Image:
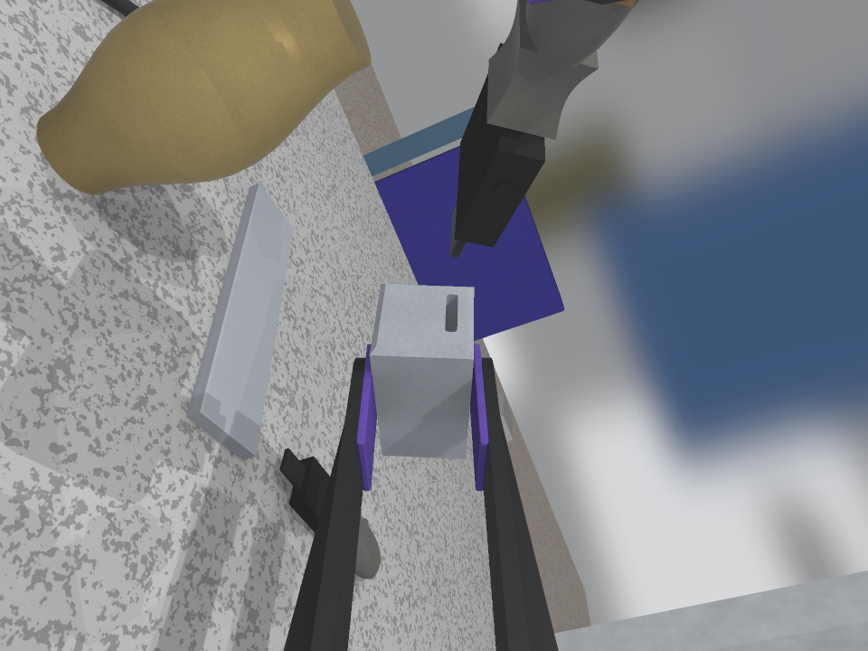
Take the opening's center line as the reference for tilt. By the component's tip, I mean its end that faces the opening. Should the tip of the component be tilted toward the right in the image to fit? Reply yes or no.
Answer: yes
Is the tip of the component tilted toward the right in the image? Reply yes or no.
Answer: no
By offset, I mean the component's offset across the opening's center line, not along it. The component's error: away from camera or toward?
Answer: Toward the camera.
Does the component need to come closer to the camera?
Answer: No.
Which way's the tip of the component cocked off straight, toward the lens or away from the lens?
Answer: Away
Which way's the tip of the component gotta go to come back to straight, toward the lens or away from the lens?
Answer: Toward
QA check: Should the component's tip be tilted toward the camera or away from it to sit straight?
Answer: The tip should be tilted 15° toward the camera.
